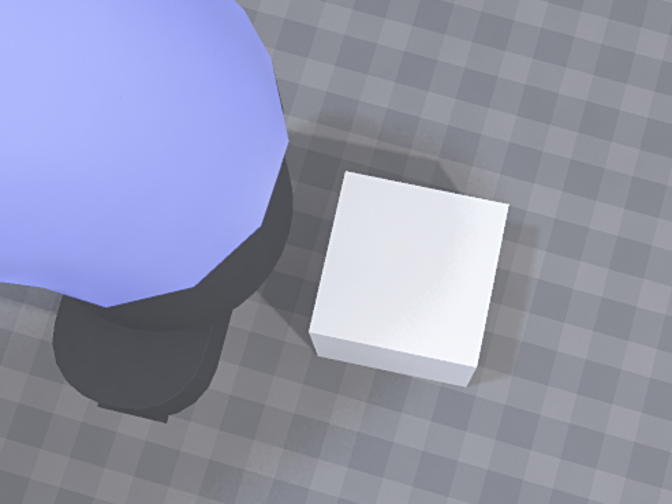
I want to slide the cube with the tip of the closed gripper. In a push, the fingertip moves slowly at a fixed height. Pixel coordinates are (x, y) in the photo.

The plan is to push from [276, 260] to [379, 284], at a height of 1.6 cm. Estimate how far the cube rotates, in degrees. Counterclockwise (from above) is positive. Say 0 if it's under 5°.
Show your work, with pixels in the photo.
In the photo, it goes mostly right.
The center of mass is at [408, 284]. Projected to the push's height, it's at [408, 290].
The push's line passes through the center of mass.
Pushing right, through the center of mass, slides it with almost no turn.
Answer: 0
